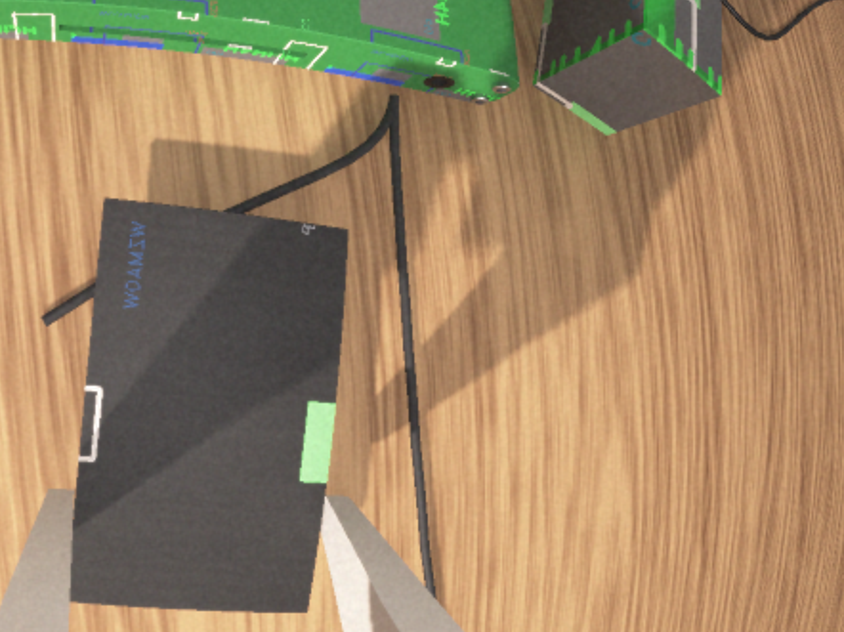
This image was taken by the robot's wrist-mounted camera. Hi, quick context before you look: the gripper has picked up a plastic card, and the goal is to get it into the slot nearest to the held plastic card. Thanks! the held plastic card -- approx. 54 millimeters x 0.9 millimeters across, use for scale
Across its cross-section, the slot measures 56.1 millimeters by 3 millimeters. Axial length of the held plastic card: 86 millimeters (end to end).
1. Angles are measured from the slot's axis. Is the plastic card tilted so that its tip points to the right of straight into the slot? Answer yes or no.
yes
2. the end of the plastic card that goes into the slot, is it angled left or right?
right
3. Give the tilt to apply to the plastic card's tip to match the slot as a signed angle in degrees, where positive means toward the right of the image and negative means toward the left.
-2°
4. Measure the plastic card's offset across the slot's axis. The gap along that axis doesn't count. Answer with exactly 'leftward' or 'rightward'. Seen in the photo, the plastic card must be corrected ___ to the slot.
leftward
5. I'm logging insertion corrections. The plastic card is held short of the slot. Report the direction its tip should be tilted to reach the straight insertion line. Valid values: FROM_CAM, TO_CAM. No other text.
TO_CAM
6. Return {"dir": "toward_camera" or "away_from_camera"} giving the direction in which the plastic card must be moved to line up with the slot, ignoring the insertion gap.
{"dir": "toward_camera"}
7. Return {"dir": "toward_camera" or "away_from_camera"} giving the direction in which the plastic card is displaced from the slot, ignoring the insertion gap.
{"dir": "away_from_camera"}
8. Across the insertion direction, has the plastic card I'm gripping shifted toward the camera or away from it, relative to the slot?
It has shifted away from the camera.
